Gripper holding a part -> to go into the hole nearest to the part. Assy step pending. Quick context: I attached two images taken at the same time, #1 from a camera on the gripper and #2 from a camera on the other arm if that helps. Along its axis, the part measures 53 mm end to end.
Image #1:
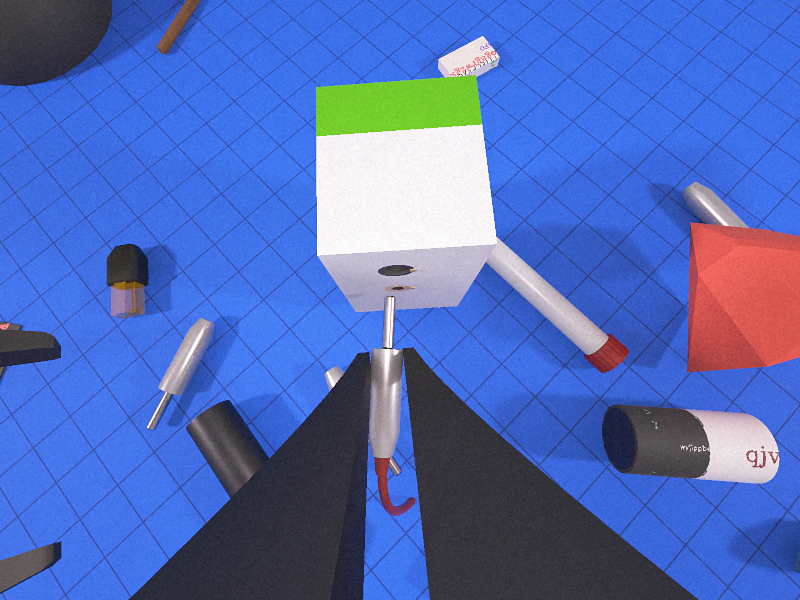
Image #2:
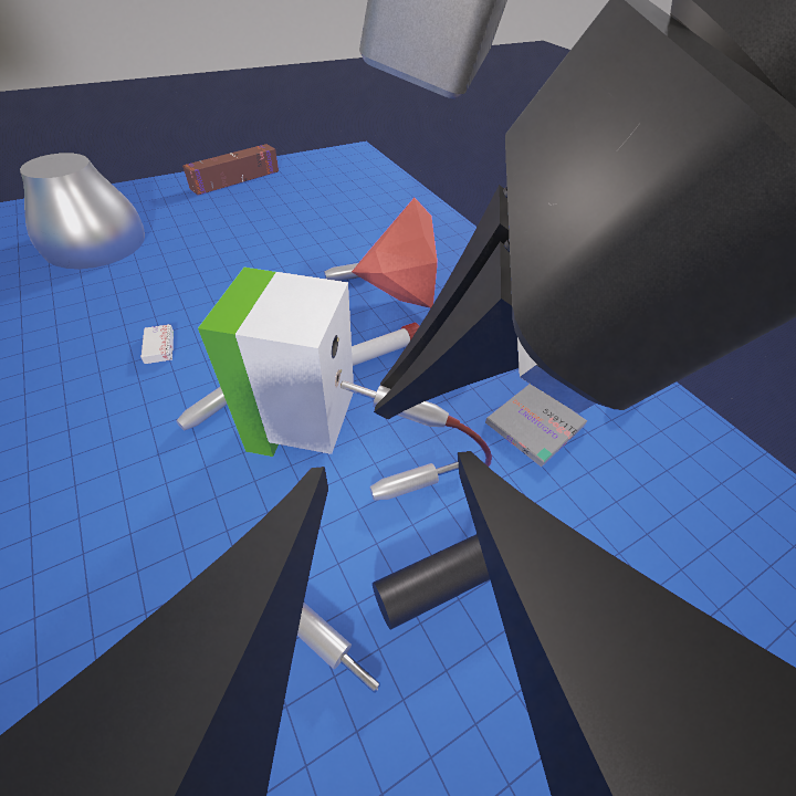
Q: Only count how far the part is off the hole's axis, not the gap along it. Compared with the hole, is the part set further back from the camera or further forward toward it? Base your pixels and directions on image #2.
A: Further forward
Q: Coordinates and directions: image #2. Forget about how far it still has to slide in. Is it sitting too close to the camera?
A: Yes
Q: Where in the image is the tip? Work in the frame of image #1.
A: [390, 296]
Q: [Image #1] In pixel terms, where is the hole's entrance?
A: [397, 288]
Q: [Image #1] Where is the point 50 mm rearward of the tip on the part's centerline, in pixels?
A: [382, 446]
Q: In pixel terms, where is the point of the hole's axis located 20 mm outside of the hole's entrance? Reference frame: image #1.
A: [401, 346]
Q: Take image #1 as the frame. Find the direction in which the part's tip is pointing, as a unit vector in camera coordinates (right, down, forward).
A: [0.05, -0.99, 0.10]
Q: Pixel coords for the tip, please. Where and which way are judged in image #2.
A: [341, 383]
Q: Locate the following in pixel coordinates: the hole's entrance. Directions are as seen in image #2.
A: [337, 378]
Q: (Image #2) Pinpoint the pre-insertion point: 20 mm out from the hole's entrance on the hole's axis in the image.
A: [378, 385]
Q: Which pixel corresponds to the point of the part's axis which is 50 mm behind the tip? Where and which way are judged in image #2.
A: [440, 418]
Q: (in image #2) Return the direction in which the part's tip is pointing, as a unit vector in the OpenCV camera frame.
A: [-0.94, -0.33, 0.07]
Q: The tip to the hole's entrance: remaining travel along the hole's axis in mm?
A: 2.5 mm
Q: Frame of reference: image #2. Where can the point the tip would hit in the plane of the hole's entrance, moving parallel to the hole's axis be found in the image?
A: [336, 383]
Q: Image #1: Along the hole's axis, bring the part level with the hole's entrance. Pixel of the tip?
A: [389, 289]
